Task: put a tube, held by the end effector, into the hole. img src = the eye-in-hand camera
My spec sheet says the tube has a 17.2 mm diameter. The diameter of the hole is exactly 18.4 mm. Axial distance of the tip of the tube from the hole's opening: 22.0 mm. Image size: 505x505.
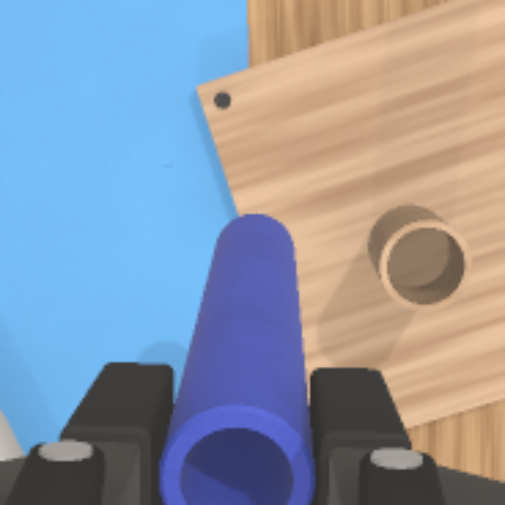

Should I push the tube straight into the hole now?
Not yet. Tilt the tube's rear end 2.8° toward the top of the picture, pivoting on its tip. Move the tube 40 mm to the right and 6 mm toward the bottom of the picture. Then slide it straight in.

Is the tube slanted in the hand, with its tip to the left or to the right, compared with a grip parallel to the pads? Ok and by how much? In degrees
Right, 0.1°

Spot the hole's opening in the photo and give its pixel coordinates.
(426, 266)

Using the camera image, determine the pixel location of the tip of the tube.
(254, 253)

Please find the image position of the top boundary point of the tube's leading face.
(254, 213)

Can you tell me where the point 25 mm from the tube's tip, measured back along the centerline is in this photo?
(252, 277)

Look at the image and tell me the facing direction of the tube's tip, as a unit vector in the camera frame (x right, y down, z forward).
[0.00, -0.29, 0.96]

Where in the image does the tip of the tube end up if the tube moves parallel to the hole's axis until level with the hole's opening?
(256, 239)
